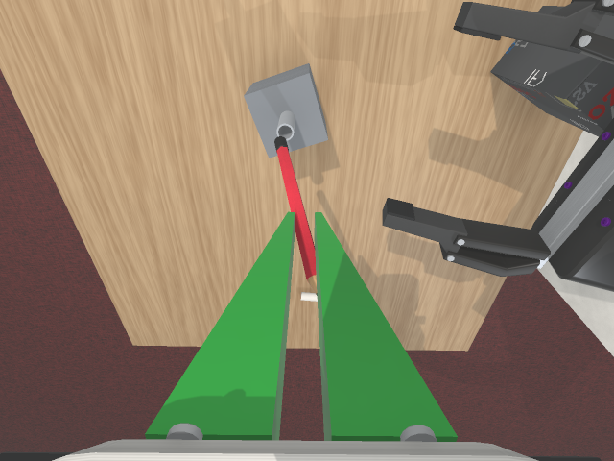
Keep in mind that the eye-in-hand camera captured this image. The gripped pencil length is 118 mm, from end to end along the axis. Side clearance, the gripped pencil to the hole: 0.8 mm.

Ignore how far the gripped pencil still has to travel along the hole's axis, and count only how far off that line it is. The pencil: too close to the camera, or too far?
Too far
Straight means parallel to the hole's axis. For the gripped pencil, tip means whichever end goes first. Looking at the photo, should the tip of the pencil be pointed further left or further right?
It should be pointed further right.
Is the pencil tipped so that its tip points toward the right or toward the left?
Its tip points toward the left.
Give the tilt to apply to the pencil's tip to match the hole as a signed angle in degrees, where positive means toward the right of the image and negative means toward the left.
+14°
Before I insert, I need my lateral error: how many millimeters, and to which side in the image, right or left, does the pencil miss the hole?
2.2 mm, left
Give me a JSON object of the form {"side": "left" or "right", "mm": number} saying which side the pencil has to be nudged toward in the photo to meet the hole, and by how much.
{"side": "right", "mm": 2.2}
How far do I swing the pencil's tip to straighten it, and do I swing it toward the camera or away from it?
11°, away from the camera
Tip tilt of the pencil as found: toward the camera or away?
As found, the tip is tilted 11° toward the camera.
